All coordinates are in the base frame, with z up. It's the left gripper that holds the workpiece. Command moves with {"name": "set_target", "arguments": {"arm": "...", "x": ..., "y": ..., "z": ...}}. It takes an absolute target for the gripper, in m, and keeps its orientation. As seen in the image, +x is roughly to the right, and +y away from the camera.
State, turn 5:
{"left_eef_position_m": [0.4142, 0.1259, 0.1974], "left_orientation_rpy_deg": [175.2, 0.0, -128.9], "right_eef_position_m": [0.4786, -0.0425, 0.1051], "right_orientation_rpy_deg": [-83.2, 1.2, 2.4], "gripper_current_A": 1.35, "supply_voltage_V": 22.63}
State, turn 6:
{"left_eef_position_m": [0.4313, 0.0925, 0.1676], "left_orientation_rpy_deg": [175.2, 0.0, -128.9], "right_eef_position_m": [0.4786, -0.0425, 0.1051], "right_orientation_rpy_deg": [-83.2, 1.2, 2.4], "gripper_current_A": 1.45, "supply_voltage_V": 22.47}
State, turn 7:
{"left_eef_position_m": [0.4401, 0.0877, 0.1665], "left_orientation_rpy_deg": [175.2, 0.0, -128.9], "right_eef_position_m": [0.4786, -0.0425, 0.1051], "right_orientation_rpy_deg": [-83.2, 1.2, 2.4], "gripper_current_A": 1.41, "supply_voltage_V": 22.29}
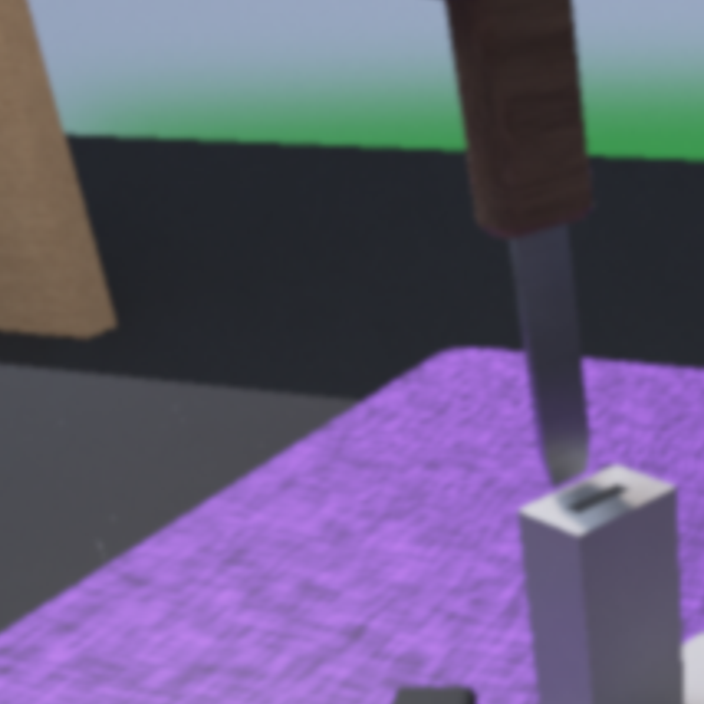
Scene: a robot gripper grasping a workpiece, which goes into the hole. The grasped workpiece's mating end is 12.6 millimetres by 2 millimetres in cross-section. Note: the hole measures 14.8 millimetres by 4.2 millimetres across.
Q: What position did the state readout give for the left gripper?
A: [0.4401, 0.0877, 0.1665]
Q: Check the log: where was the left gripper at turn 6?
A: [0.4313, 0.0925, 0.1676]
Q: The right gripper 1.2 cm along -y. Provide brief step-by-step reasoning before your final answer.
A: Now at [0.4786, -0.0425, 0.1051]
Move by [0.0000, -0.0120, 0.0000]
x: 0.4786 + 0.0000 = 0.4786
y: -0.0425 - 0.0120 = -0.0545
z: 0.1051 + 0.0000 = 0.1051
Answer: {"name": "set_target", "arguments": {"arm": "right", "x": 0.4786, "y": -0.0545, "z": 0.1051}}
